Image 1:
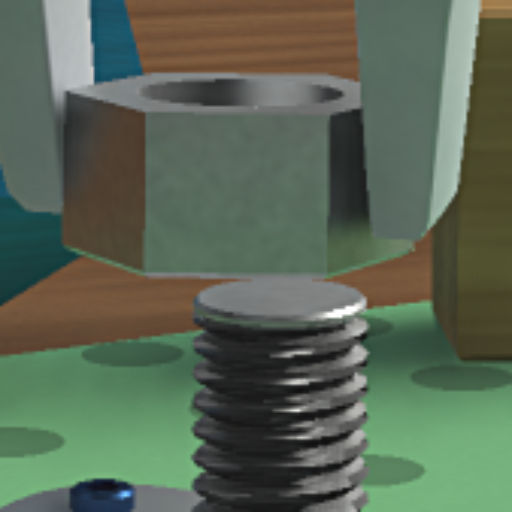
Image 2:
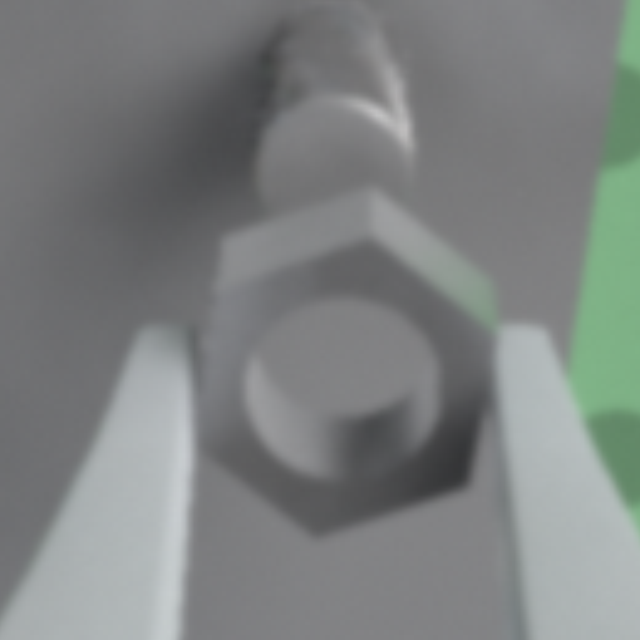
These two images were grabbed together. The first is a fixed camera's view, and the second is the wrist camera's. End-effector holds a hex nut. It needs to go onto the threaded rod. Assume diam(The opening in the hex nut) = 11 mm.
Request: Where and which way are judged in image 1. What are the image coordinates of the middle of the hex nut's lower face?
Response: (238, 252)
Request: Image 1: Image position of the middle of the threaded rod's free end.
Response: (280, 296)
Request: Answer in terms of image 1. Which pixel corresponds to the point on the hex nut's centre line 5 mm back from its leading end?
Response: (239, 158)
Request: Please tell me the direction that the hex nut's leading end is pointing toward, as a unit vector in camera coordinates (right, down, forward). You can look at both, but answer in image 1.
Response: [-0.02, 0.99, 0.13]
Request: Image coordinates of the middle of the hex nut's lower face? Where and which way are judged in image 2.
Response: (344, 330)
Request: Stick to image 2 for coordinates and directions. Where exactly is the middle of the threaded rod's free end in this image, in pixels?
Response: (333, 174)
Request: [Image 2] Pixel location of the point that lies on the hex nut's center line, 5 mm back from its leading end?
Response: (344, 364)
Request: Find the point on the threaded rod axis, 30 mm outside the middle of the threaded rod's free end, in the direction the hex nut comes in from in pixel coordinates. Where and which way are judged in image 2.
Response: (331, 408)
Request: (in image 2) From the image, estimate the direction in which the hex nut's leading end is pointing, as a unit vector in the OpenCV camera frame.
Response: [0.00, -0.23, 0.97]
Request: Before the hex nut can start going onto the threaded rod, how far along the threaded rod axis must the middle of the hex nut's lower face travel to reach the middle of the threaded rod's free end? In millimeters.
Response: 4.3 mm
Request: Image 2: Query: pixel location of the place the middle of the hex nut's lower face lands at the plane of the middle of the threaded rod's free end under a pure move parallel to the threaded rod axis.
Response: (344, 299)
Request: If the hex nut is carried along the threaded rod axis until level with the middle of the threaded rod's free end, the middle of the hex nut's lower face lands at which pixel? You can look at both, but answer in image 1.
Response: (238, 331)
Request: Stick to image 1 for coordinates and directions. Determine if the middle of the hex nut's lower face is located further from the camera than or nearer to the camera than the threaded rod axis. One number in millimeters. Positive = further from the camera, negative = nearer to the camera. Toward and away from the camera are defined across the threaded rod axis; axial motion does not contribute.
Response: -7.8
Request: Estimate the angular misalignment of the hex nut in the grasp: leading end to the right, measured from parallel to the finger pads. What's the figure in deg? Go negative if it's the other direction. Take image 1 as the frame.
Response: 0
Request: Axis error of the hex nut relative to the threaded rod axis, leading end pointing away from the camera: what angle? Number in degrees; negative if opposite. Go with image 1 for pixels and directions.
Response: -3
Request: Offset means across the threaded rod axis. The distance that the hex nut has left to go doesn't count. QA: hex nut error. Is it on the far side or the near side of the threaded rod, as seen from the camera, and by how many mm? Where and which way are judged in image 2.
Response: Far side, 8.1 mm
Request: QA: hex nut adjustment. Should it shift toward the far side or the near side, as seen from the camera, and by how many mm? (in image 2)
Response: Near side, 8.1 mm
